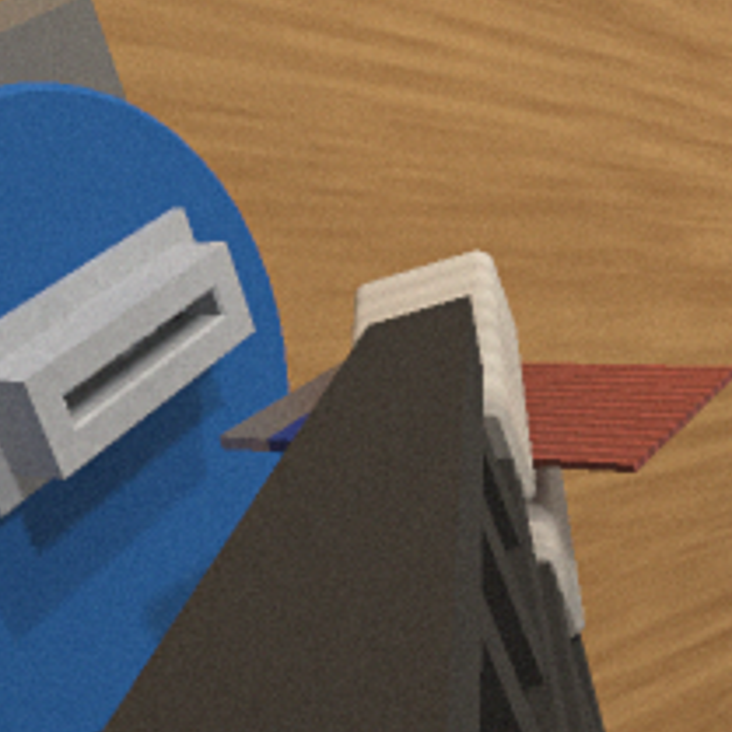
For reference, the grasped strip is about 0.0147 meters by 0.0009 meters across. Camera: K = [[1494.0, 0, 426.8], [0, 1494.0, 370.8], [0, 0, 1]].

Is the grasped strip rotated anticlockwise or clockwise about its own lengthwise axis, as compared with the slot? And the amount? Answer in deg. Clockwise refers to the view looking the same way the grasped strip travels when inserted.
8° clockwise
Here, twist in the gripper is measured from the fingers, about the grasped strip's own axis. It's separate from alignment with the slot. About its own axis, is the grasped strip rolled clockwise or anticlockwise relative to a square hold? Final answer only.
Clockwise
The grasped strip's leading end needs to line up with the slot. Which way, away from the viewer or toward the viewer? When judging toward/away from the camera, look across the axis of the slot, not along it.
Toward
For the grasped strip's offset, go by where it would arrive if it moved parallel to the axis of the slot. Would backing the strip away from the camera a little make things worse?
Yes
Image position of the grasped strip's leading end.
[289, 400]
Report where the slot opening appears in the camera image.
[149, 353]
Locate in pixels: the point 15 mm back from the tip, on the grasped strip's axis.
[474, 407]
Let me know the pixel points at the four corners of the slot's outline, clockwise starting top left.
[66, 397], [215, 289], [223, 314], [77, 424]
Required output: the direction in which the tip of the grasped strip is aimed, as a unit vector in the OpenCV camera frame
[-0.83, -0.02, 0.56]
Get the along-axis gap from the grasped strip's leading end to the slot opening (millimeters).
8.3
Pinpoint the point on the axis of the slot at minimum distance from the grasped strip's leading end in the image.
[240, 355]
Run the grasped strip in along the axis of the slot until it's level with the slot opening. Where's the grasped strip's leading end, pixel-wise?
[199, 396]
